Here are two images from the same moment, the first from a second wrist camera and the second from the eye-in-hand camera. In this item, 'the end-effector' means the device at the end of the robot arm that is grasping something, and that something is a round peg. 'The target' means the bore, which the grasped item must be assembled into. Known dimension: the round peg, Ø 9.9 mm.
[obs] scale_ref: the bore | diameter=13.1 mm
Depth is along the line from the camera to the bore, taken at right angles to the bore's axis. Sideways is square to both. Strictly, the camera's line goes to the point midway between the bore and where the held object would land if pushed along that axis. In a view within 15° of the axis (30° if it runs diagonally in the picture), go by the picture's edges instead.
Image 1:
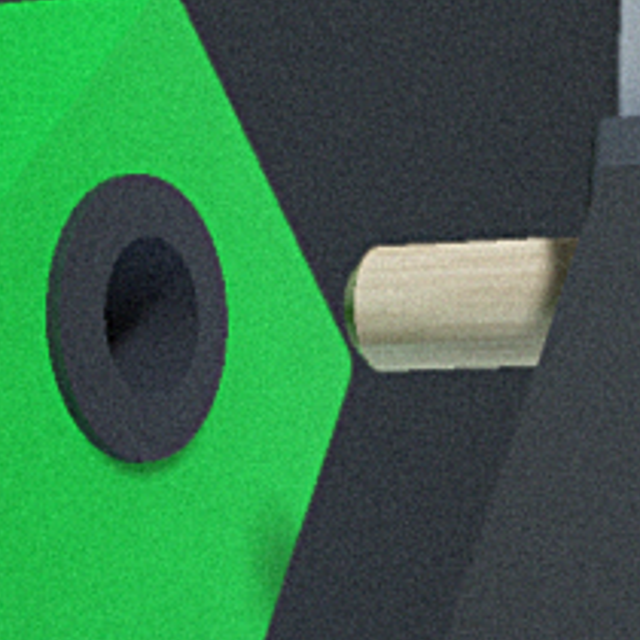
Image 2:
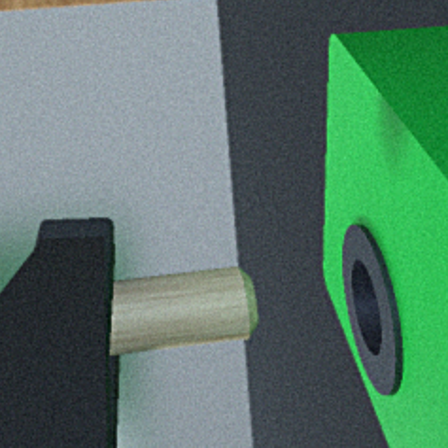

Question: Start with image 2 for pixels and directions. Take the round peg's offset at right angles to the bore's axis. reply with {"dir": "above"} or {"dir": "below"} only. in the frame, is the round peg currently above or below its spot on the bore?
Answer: {"dir": "above"}
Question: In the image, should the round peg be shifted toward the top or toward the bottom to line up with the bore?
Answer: Toward the bottom
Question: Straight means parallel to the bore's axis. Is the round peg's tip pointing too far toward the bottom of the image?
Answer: No
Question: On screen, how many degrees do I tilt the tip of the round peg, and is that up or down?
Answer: 2°, down
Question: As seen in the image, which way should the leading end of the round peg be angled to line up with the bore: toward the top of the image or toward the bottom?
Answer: bottom
